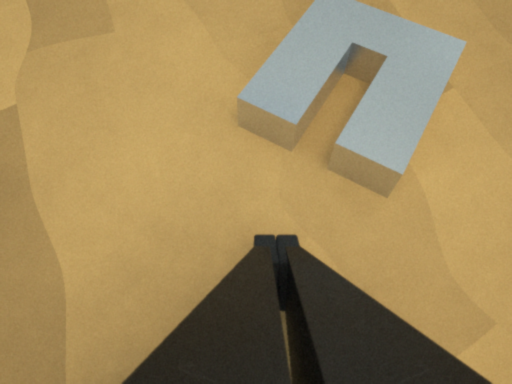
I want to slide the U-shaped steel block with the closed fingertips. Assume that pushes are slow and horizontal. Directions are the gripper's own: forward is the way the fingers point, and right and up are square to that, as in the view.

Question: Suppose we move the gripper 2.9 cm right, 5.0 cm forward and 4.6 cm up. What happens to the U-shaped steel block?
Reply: It slides along with almost no turn.
